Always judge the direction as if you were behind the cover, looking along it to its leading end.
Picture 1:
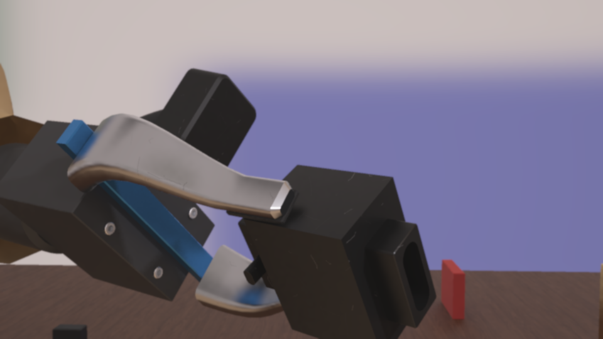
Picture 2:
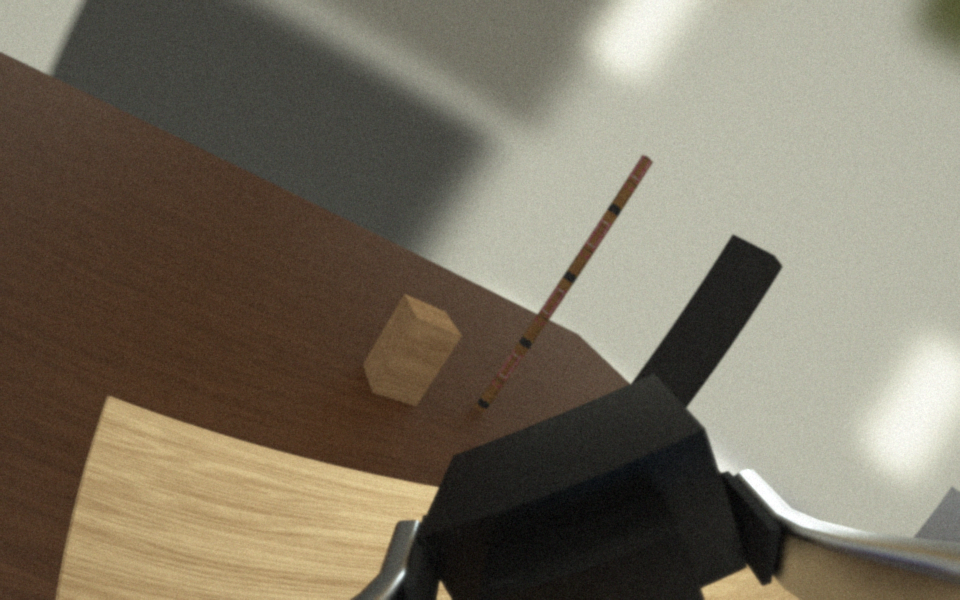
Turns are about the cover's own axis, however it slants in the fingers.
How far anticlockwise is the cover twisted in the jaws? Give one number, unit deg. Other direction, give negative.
+17

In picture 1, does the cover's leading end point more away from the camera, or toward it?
Toward
